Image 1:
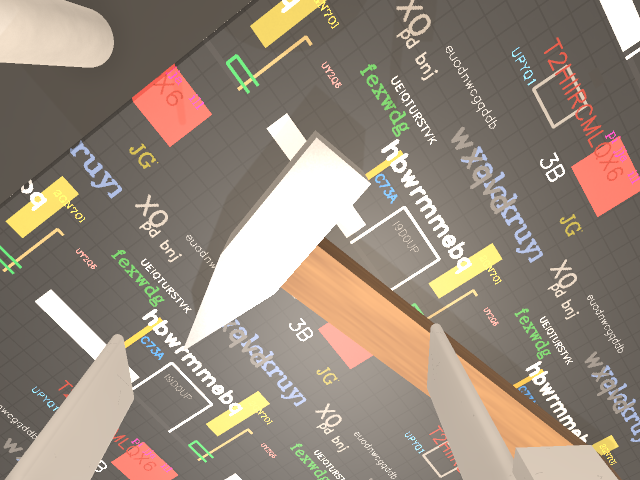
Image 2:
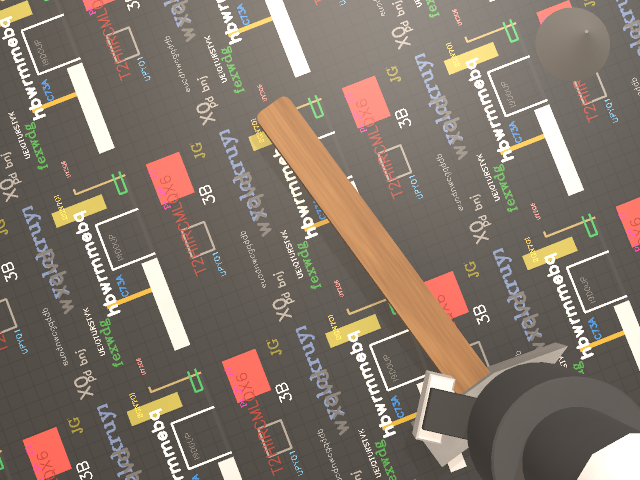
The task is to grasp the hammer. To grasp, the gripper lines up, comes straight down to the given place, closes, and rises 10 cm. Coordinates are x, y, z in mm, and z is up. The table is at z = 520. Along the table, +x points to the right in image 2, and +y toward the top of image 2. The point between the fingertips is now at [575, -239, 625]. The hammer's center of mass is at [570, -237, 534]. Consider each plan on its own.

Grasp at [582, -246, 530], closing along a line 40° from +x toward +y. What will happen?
A finger hits the hammer on the way in.

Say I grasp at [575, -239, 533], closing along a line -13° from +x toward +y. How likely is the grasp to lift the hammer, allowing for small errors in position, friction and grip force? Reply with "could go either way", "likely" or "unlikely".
could go either way

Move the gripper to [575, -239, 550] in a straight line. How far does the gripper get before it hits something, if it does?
All the way
